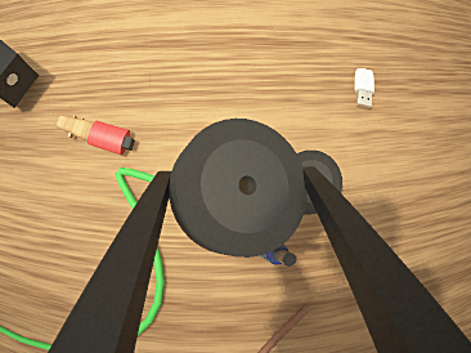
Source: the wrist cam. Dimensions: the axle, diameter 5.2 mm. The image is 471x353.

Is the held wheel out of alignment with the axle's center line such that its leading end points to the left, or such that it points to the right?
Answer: Left
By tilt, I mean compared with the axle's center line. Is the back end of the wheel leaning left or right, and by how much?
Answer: Right, 19°
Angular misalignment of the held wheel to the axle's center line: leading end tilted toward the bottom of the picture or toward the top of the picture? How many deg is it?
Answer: 2° down
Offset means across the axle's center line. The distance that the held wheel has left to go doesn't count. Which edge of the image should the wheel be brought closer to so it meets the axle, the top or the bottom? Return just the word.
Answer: bottom
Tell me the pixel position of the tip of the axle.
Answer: (289, 259)
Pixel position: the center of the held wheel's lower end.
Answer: (231, 191)
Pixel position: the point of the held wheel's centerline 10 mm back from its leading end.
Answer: (243, 187)
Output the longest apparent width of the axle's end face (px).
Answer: 14
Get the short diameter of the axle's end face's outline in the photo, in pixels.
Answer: 13
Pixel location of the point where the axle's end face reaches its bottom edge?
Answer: (289, 266)
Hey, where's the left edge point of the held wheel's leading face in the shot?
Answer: (168, 187)
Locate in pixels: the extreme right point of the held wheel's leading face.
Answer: (286, 192)
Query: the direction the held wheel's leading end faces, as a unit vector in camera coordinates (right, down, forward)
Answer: [-0.32, 0.41, 0.85]
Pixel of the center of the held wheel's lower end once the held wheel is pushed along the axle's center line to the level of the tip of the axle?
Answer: (230, 194)
